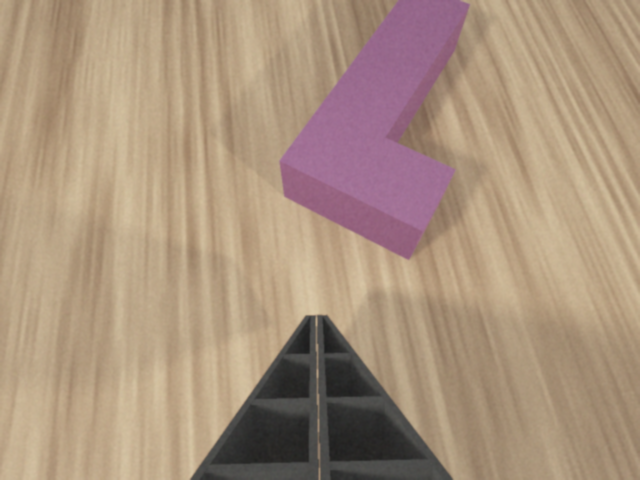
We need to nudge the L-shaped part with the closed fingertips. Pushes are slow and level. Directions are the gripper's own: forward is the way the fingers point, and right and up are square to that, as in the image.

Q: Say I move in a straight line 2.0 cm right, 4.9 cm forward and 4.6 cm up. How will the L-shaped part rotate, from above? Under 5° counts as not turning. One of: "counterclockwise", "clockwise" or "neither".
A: neither

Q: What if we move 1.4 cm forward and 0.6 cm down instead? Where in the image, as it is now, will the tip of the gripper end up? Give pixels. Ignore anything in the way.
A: [316, 330]

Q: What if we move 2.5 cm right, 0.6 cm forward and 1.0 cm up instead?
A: [397, 297]

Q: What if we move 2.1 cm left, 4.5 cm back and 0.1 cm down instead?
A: [222, 464]
